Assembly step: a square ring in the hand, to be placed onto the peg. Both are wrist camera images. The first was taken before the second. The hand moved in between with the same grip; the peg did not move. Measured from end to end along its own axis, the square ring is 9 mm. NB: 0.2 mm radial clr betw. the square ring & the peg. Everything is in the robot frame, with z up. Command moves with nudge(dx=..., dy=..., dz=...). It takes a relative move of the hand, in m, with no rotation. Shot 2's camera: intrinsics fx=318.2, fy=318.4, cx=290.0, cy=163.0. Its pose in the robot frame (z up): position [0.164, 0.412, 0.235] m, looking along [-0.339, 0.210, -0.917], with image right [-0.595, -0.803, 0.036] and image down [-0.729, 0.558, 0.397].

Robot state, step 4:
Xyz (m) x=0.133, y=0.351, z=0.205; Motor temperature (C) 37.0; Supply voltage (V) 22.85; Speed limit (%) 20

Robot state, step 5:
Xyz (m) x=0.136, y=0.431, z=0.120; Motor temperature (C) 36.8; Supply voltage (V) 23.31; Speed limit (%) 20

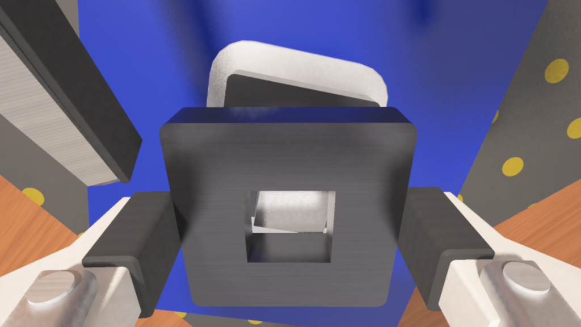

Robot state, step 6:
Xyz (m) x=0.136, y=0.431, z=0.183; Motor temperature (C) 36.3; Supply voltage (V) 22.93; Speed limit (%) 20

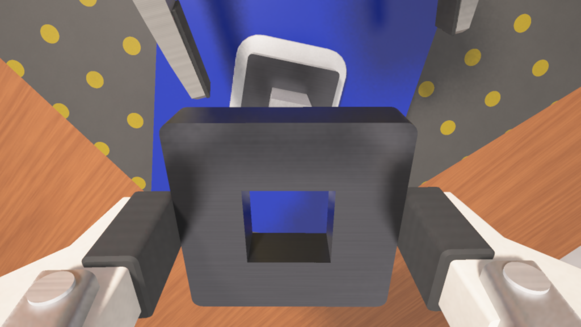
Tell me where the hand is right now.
x=0.136, y=0.431, z=0.183
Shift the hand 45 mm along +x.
nudge(dx=0.045, dy=0.000, dz=0.000)
